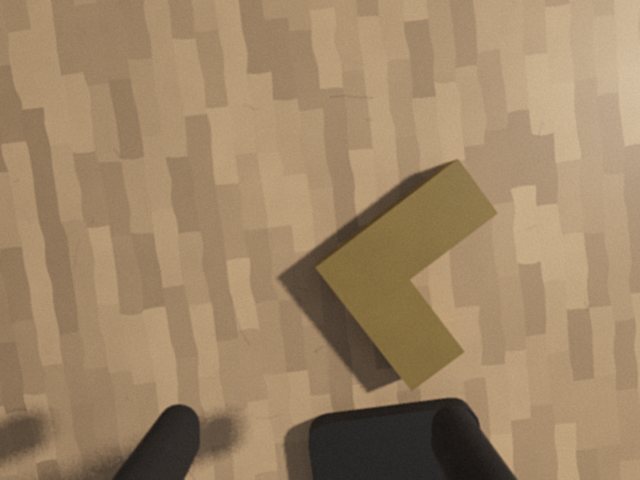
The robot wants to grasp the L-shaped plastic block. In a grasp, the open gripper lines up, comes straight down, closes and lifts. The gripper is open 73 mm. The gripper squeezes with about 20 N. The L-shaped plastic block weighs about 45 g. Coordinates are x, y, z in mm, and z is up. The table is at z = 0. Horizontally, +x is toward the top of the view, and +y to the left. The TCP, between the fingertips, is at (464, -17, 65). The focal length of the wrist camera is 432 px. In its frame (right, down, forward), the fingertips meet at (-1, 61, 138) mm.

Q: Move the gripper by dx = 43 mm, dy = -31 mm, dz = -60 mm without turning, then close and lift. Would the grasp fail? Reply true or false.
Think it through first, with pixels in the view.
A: Open fingertips: (304, 269) and (466, 270)
Their height above the table: 5 mm
Way in: clear.
The fingers overlap it by 10 mm from their tips.
Width at the pads: 51 mm
Once gripped, the pads press on it about 20° from head-on.
Weight: about 45 g
Center of mass: (404, 271), 12 mm horizontally from the middle of where it's gripped
The pads can hold that.
Answer: false

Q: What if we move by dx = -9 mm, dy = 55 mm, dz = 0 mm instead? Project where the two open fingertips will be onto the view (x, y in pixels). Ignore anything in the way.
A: (29, 458) and (257, 459)

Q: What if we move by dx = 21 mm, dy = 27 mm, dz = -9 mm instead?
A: (127, 357) and (345, 358)
